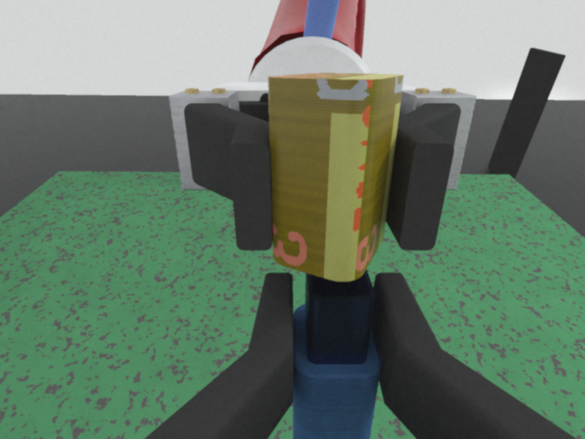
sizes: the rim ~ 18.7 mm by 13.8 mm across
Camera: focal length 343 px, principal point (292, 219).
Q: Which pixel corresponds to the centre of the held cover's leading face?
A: (330, 246)
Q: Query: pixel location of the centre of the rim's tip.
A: (337, 273)
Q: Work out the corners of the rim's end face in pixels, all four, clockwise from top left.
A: (305, 251), (360, 251), (377, 299), (308, 299)
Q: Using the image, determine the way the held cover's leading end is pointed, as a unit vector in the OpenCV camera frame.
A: [0.00, 0.91, 0.42]
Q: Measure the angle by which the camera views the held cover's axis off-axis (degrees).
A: 60.7 deg
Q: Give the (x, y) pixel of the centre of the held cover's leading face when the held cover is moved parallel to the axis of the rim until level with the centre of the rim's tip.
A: (329, 272)
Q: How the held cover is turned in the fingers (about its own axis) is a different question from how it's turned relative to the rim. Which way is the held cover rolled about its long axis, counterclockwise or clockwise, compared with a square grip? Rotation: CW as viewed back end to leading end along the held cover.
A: clockwise
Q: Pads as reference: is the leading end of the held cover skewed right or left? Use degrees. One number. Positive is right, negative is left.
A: 0.0
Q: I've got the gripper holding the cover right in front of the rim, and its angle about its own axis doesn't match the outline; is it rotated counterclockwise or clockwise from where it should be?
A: It's rotated 27.4° clockwise from where it should be.
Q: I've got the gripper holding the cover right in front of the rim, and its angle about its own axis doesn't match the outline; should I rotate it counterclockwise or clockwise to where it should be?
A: Rotate it 27.4° counterclockwise.
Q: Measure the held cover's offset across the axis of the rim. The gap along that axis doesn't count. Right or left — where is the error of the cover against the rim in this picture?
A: Left
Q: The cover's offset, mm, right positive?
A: -1.9 mm
